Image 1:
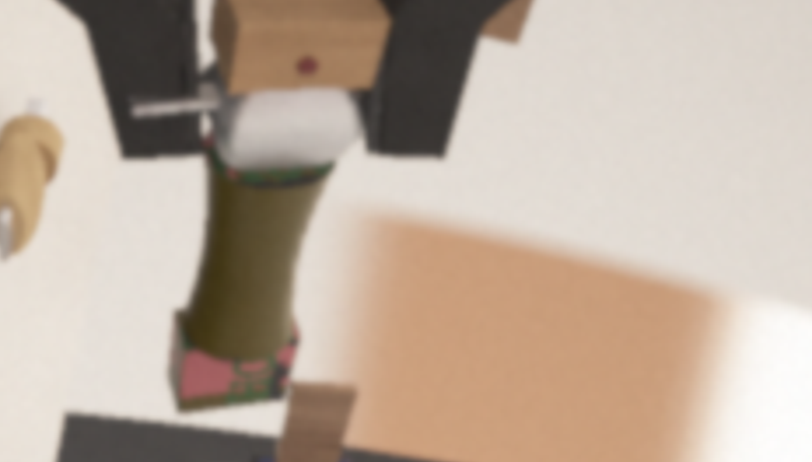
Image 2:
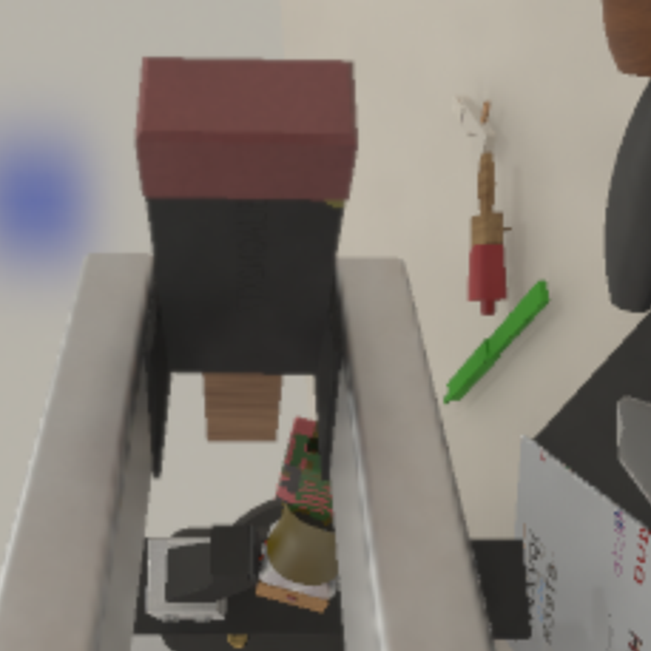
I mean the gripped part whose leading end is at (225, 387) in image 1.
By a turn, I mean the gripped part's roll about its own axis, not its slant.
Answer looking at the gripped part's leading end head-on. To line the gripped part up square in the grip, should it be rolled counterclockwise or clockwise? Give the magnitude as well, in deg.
counterclockwise, 13°
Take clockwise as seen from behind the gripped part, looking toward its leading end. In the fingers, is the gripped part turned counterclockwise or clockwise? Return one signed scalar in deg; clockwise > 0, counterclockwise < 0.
-13
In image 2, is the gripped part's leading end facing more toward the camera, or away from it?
toward
